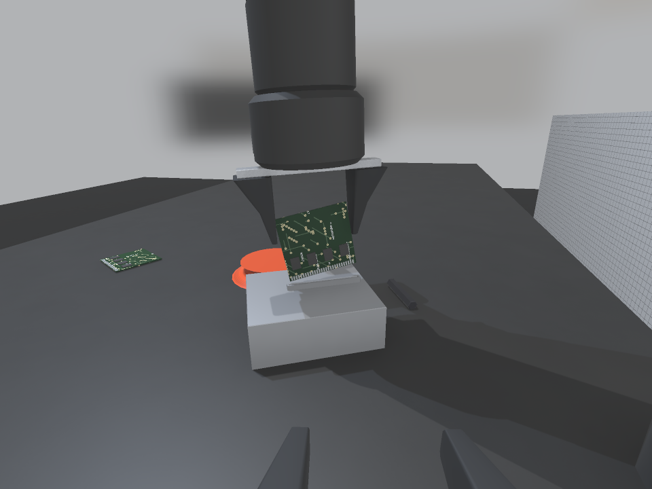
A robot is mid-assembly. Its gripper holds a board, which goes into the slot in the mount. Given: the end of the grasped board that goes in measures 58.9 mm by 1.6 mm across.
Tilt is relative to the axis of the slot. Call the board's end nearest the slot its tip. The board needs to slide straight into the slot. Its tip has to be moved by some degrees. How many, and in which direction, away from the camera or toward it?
4 degrees, toward the camera.
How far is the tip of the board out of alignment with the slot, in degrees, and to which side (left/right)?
10 degrees, right
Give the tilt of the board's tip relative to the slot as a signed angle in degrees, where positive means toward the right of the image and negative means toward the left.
+10°
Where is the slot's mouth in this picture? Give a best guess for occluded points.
(324, 280)
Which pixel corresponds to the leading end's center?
(323, 271)
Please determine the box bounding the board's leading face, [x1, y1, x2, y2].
[291, 262, 355, 281]
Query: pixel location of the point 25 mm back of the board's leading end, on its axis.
(317, 245)
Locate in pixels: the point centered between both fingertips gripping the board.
(314, 237)
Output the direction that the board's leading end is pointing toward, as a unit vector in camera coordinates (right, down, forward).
[0.18, 0.90, 0.40]
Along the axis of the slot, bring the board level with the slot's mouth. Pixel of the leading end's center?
(323, 279)
